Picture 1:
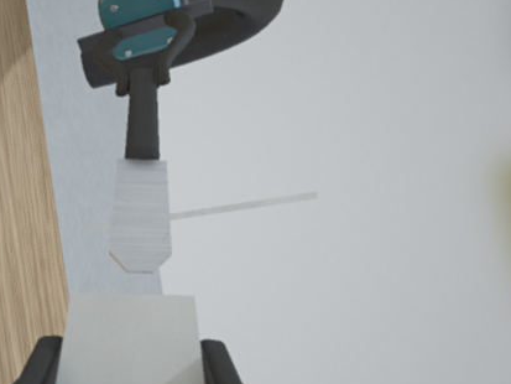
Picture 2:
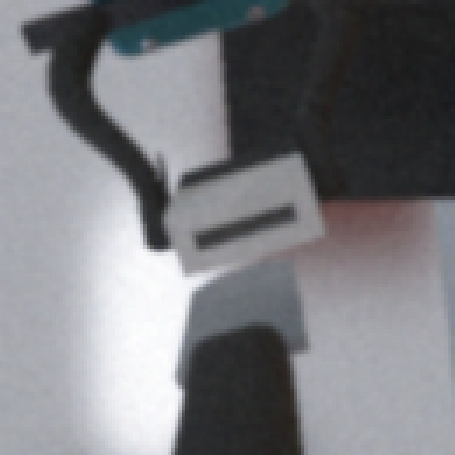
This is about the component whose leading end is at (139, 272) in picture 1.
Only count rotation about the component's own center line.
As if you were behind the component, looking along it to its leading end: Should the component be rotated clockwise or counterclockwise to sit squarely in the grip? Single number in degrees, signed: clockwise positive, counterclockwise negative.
18

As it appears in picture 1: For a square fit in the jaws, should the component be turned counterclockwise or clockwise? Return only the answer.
counterclockwise

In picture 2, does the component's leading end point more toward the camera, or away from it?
away

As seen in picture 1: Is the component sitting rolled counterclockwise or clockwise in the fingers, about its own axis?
clockwise

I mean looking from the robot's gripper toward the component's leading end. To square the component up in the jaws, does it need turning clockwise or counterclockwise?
clockwise
